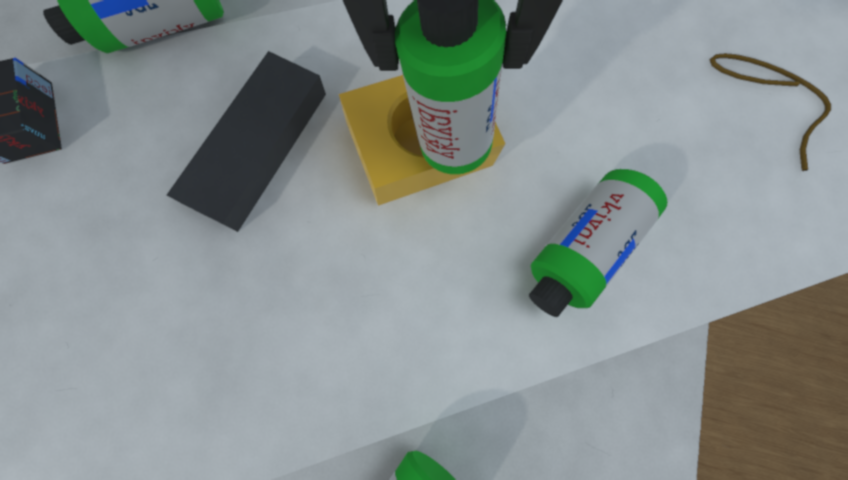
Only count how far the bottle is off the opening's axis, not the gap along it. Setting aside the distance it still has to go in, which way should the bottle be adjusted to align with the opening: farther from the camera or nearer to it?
Farther
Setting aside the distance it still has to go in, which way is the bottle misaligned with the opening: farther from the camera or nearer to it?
Nearer
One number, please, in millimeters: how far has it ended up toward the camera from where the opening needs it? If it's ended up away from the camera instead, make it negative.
+12 mm
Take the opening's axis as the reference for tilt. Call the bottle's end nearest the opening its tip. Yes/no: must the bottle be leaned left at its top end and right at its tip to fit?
no
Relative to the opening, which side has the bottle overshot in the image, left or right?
Right
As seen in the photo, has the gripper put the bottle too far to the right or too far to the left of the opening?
It has put it too far to the right.
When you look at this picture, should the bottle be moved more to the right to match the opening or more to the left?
left
